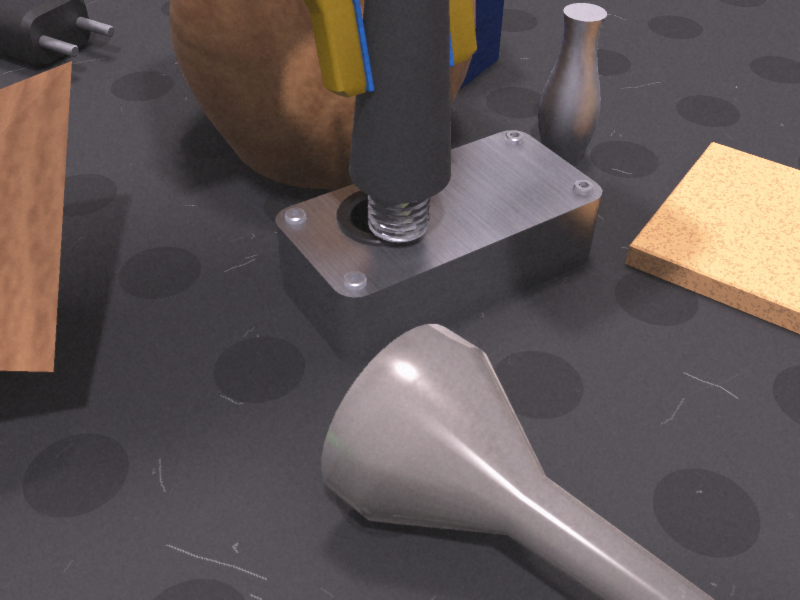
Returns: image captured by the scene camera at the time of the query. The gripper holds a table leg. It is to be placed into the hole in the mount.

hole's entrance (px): [382, 212]
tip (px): [398, 223]
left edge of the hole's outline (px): [350, 212]
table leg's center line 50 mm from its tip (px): [405, 44]
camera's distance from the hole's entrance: 22.9 cm
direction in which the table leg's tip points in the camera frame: [-0.04, 0.71, 0.70]
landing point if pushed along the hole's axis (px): [397, 229]
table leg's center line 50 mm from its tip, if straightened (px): [400, 40]
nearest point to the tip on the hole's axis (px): [382, 207]
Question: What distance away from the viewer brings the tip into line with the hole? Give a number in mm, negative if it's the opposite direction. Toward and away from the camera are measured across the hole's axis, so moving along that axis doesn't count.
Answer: 7.0
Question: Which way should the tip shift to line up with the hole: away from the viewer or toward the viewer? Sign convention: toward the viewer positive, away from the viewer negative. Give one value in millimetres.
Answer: -7.0
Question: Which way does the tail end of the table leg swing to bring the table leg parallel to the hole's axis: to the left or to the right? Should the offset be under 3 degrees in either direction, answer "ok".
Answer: ok
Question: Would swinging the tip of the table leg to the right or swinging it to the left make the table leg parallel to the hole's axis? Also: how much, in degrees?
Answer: right, 1.2 degrees
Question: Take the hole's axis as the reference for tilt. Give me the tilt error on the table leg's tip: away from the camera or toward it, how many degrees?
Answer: Away from the camera, 2.2°
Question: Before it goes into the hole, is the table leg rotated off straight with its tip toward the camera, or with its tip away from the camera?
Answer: It's rotated with its tip away from the camera.
